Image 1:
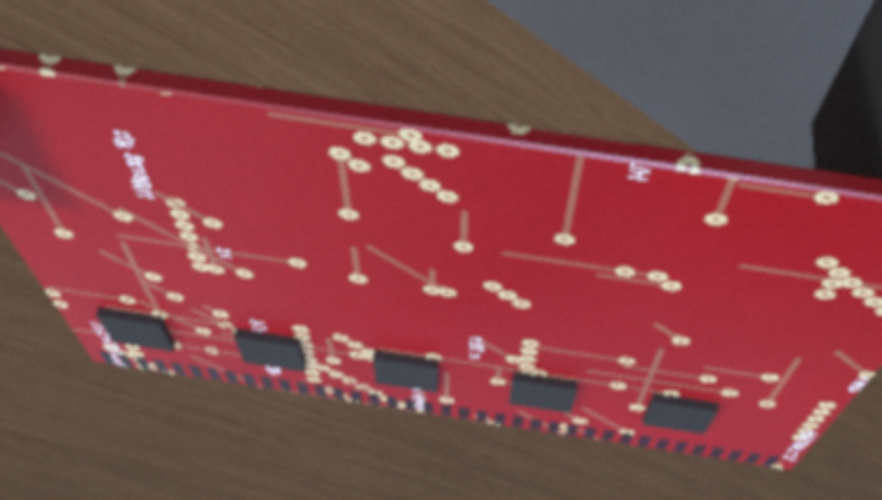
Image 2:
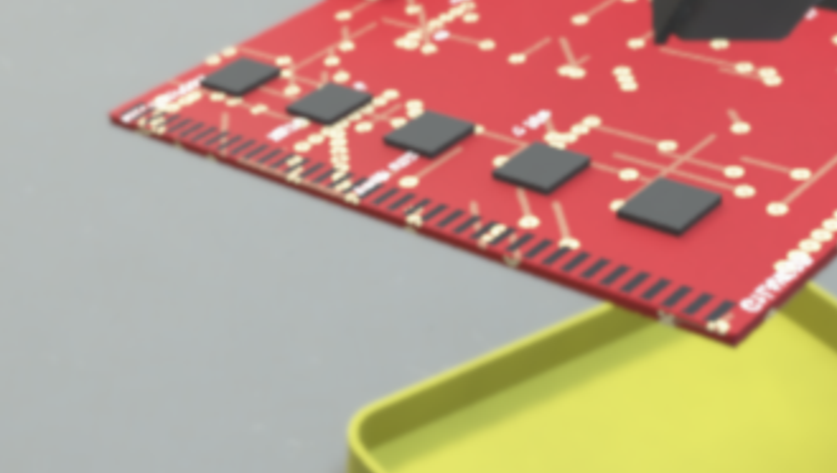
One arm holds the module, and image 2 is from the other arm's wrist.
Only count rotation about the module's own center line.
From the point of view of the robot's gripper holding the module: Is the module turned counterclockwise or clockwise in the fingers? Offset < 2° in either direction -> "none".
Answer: clockwise

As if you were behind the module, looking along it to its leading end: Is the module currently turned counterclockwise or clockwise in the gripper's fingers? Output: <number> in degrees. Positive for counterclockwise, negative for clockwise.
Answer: -9.5
